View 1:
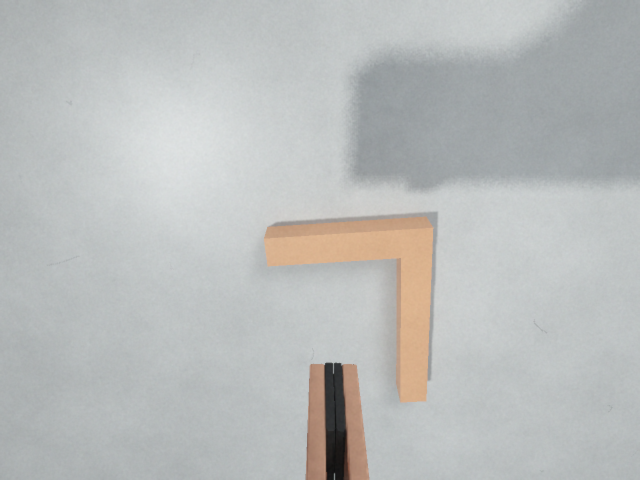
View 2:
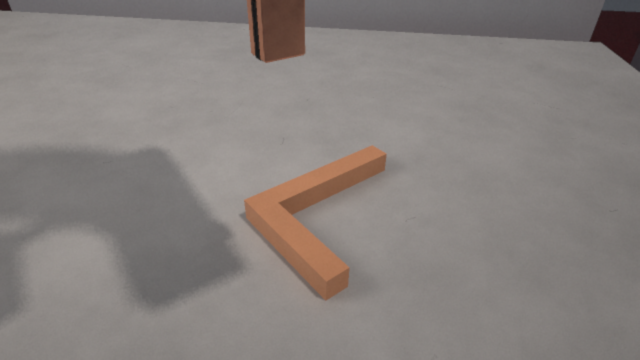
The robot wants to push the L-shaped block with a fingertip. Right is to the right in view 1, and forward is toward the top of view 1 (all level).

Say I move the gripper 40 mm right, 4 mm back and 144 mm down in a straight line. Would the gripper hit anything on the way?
Yes.
